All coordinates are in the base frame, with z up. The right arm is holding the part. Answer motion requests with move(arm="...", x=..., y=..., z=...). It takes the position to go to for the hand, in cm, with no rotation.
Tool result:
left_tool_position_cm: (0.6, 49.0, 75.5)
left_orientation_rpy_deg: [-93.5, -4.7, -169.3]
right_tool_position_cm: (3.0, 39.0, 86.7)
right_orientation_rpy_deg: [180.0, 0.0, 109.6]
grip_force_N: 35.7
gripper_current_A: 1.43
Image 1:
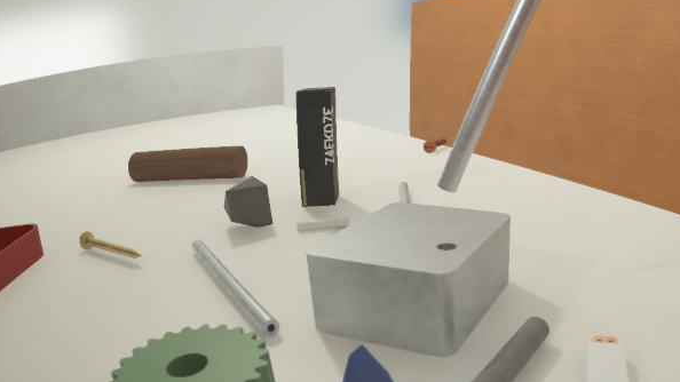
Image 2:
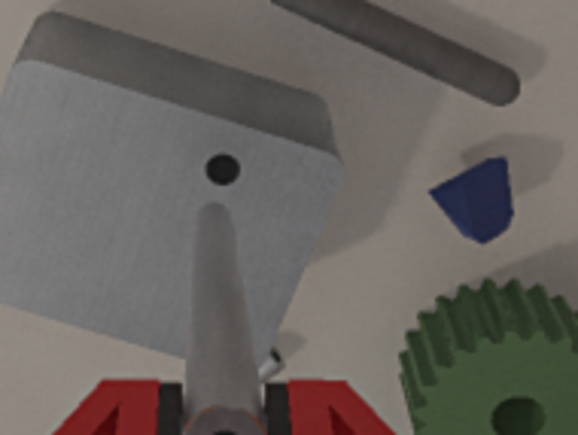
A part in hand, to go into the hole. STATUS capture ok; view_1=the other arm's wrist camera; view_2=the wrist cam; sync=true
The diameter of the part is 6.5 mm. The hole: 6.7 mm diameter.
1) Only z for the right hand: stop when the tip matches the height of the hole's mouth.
move(arm="right", x=3.0, y=39.0, z=84.8)
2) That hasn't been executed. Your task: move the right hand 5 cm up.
move(arm="right", x=3.0, y=39.0, z=91.7)
